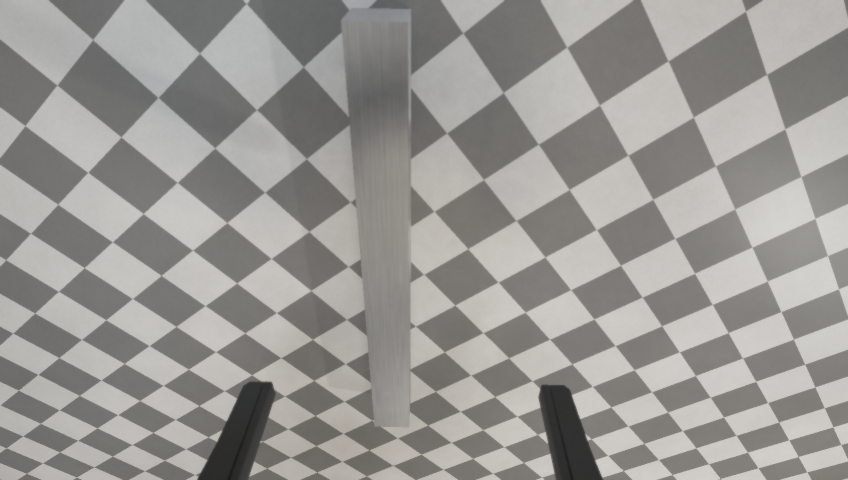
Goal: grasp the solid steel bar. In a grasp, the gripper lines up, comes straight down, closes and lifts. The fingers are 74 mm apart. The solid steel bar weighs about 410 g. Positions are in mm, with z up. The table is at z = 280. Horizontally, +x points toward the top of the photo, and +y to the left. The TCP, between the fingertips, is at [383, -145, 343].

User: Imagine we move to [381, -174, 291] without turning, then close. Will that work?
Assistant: No.

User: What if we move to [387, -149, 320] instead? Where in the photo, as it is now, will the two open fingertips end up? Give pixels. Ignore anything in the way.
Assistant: [304, 318] and [540, 320]

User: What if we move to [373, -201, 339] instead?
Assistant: [471, 398] and [722, 401]
